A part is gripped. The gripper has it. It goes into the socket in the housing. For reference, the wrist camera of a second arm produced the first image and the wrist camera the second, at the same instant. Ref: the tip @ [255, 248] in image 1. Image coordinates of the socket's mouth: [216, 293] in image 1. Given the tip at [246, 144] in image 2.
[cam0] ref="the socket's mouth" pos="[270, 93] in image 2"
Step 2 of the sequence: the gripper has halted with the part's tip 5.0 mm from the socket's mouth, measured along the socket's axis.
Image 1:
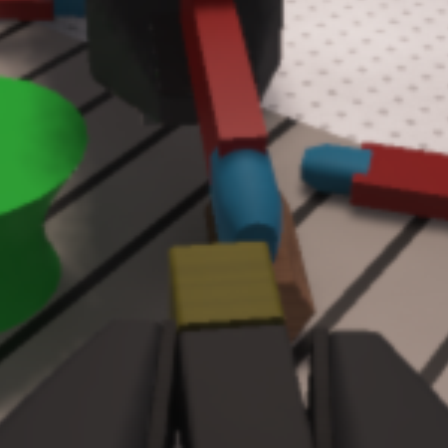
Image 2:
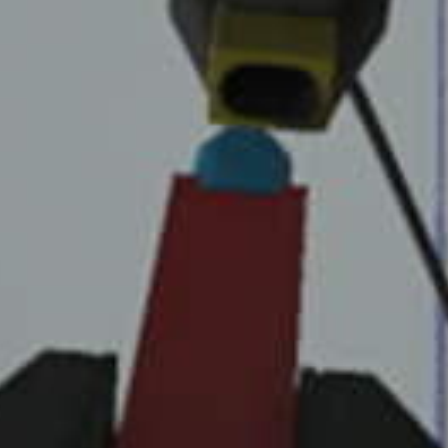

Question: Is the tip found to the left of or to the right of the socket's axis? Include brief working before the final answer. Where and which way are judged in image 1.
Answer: Tip at [255, 248], socket at [216, 293]
Gap along the axis ≈ 5.0 mm
Pushed straight in, it lands at [261, 274]
Its miss has a component of 47.0 px right
Scale that way ≈ 7.74 px/mm
Offset = 47.0 / 7.74 = 6.1 mm
Answer: right
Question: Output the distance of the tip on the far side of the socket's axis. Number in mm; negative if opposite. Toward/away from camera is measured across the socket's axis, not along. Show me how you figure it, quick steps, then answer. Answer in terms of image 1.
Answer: Image 1: tip at [255, 248], socket at [216, 293]
Image 2: tip at [246, 144], socket at [270, 93]
Let g be the gap along the axis, d the offset away from image 1's camera, and s the offset to the right in image 1
s ≈ 6.1 mm
In image 1 it looks 4.9 mm out along the axis: 0.69 g - 0.72 d + 0.02 s = 4.9
In image 2 it looks -2.9 mm across the axis (right is positive): 0.98 d - 0.18 s = -2.9
Solving: g = 5.0 mm, d = -1.8 mm
Answer: -1.8
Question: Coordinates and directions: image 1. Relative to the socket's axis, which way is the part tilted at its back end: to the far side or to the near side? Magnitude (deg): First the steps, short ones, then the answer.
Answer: Tip at [255, 248]
50 mm back along its center line: [212, 48]
If it were straight, that would be at [213, 54]
The difference has a component of 6.2 px to the near side
At about 5.05 px/mm, that's 6.2 / 5.05 = 1.2 mm
Its back end leans asin(1.2 / 50) = 1° that way, so its tip points to the far side
Answer: near side, 1°
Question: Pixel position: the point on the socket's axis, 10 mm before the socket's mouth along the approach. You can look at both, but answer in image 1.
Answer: [208, 242]
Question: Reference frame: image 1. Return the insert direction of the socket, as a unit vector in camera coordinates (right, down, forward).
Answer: [0.13, 0.56, -0.82]
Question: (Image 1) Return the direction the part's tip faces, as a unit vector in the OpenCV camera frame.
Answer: [0.13, 0.58, -0.80]
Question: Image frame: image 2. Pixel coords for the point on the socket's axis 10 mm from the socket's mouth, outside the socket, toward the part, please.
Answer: [267, 132]
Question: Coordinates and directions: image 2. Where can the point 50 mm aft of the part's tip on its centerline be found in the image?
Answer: [211, 405]
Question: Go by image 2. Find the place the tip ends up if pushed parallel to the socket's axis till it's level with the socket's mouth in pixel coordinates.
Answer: [248, 124]
